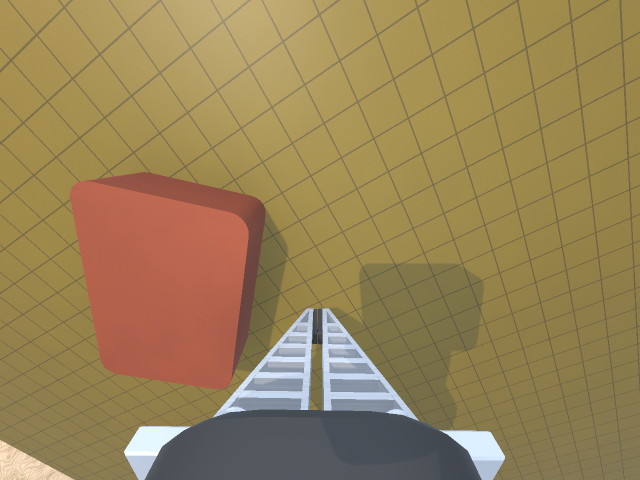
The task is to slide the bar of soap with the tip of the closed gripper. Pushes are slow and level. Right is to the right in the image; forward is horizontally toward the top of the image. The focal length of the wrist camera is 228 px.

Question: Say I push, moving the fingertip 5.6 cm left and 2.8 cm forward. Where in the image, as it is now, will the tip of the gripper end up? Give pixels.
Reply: (188, 261)

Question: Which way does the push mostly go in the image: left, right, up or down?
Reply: left

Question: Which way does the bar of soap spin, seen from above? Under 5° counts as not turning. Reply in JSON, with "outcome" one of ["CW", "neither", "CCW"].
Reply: {"outcome": "CCW"}

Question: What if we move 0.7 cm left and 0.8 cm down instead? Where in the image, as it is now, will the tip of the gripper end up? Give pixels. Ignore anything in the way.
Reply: (303, 302)
